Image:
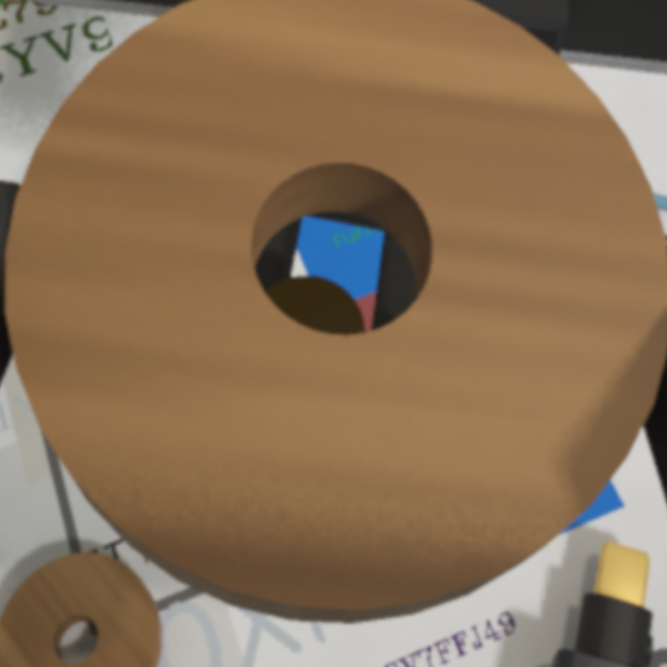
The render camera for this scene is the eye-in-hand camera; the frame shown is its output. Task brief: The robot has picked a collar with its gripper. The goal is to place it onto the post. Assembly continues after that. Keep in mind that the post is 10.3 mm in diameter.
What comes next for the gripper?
Tilt the collar's back end 4.1 degrees left, pivoting on its leading end. Shift the collar 2.6 mm left. Then guide it straight on.

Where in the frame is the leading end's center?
[334, 289]

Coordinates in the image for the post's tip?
[305, 332]

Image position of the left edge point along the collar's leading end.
[26, 305]

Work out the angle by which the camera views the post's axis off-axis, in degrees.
17.3 degrees

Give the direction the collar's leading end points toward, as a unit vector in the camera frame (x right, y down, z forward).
[-0.05, 0.51, 0.86]

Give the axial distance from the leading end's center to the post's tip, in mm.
11.6 mm

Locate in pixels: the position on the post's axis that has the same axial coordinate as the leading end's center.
[301, 286]

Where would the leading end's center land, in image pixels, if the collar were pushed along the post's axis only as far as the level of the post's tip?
[336, 334]

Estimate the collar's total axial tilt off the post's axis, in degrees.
4.1 degrees
